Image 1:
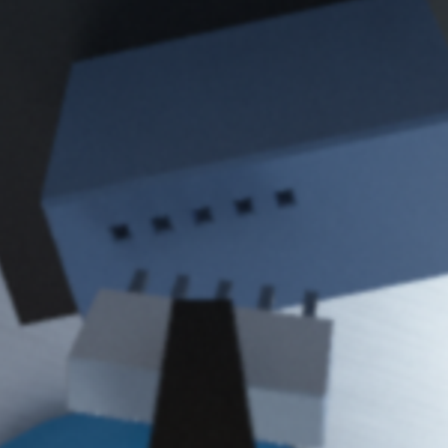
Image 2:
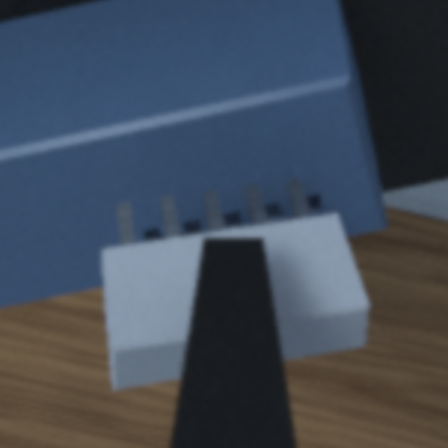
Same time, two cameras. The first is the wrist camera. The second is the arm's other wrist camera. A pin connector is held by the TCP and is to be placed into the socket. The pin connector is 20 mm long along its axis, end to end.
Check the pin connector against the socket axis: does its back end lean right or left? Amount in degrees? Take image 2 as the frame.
Right, 11°
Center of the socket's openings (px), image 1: (202, 216)
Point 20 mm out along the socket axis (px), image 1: (202, 345)
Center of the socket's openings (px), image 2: (233, 221)
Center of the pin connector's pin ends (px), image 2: (209, 195)
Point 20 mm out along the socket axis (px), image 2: (232, 357)
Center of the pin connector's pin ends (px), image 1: (225, 285)
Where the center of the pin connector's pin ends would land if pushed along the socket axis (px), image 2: (210, 174)
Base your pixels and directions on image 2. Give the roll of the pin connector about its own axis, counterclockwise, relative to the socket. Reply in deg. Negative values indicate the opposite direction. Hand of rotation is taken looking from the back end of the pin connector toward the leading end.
-14
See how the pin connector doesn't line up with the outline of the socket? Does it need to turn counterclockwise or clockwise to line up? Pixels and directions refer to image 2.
counterclockwise
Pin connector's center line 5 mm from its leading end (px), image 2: (217, 229)
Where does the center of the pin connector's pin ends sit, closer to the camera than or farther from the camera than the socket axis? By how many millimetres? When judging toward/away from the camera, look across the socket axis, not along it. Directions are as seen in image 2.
Closer, 6.8 mm
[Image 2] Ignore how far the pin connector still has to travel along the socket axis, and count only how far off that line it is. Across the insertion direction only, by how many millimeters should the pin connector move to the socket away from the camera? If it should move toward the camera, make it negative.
+6.8 mm
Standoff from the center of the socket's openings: 3.7 mm
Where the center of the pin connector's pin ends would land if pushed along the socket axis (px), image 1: (225, 264)
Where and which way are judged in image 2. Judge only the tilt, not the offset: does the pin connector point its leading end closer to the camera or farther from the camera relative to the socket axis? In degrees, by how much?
Closer, 7°
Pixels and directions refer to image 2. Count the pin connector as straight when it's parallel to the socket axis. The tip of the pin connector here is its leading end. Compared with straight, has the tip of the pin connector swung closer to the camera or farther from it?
closer
